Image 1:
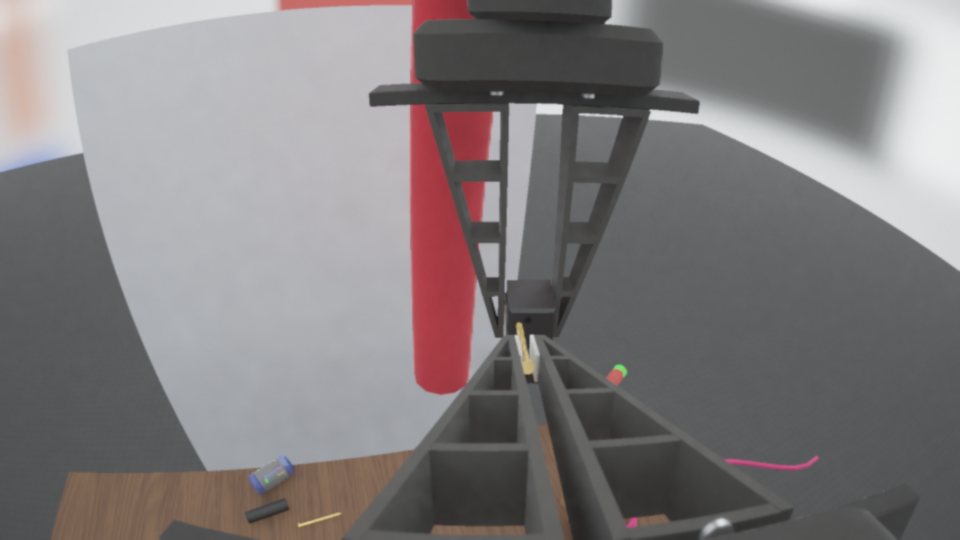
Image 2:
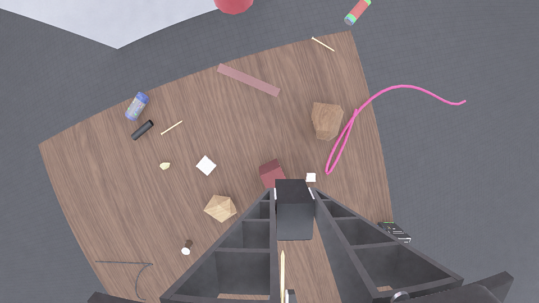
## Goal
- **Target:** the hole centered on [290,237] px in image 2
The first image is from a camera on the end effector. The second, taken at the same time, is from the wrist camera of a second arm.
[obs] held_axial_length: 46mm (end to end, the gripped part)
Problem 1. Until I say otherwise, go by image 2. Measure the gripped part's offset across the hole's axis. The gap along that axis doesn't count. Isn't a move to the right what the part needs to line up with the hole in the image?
Yes
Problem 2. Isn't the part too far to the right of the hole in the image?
No
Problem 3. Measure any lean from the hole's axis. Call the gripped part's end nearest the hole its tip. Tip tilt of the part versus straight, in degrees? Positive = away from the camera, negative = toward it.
+19°
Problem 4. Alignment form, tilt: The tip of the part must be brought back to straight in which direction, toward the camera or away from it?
The tip must be brought back 19° toward the camera.
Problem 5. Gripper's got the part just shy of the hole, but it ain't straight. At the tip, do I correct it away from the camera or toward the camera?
Toward
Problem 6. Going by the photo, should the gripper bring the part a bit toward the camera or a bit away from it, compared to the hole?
A bit away from the camera, 4.4 mm.
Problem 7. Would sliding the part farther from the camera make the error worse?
No
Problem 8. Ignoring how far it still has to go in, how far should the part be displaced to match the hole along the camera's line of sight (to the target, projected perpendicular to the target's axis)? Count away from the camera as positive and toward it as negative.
+4.4 mm
